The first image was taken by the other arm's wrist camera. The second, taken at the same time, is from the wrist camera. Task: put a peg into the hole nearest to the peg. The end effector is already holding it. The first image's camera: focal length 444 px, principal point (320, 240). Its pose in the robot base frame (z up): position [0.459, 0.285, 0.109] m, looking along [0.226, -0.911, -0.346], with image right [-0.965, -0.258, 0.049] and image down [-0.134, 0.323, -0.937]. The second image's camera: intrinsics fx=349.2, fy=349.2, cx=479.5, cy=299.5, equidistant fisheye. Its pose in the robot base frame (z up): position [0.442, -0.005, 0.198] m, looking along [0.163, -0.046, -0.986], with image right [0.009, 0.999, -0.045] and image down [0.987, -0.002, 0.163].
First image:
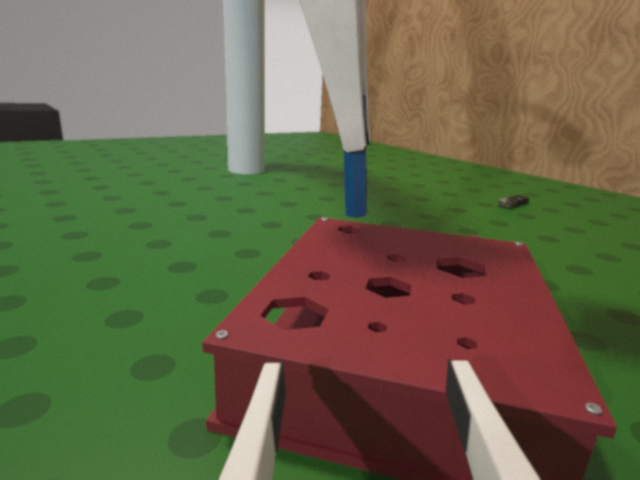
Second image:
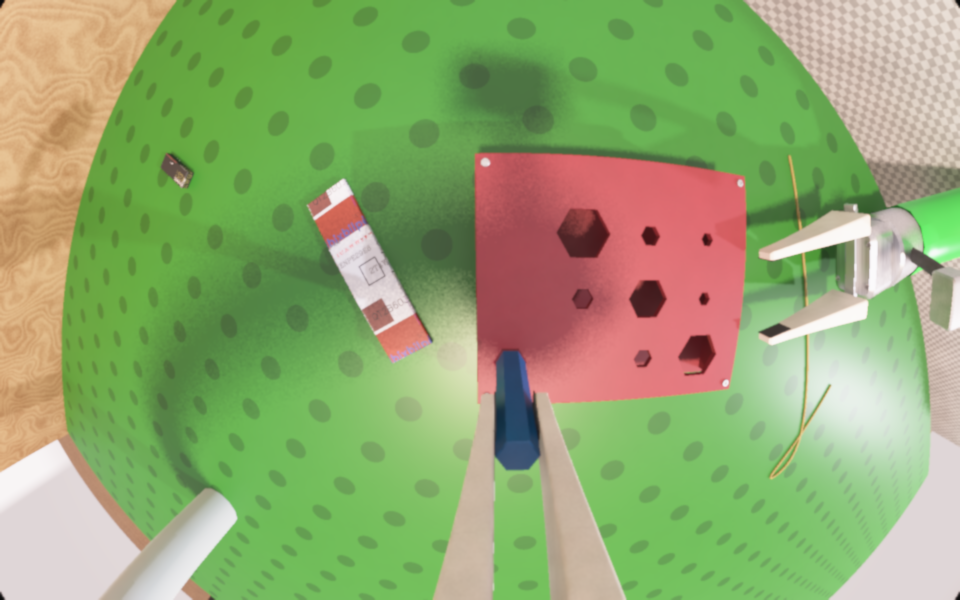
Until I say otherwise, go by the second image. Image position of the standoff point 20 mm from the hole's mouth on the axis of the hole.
(511, 375)

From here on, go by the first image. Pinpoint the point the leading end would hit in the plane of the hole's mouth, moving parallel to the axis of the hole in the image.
(355, 230)

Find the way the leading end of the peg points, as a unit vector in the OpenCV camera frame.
[0.05, 0.95, 0.32]

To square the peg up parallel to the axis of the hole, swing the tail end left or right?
right

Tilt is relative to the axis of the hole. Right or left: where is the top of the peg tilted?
left

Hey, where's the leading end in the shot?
(356, 214)

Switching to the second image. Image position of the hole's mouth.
(509, 362)

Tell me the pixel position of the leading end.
(510, 362)

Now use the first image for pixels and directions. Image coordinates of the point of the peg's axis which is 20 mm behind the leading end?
(355, 185)

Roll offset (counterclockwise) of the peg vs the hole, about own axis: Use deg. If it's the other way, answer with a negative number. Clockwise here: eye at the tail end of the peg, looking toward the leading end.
1.5

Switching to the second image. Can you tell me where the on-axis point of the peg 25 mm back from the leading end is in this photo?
(512, 385)

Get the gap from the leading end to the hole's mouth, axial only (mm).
11 mm

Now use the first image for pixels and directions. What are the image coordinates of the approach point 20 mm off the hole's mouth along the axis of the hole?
(351, 200)

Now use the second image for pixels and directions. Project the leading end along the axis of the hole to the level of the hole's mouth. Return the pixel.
(509, 355)

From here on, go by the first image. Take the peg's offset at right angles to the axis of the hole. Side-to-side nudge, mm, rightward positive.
-4 mm

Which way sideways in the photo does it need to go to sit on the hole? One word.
left

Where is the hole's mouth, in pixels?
(349, 229)
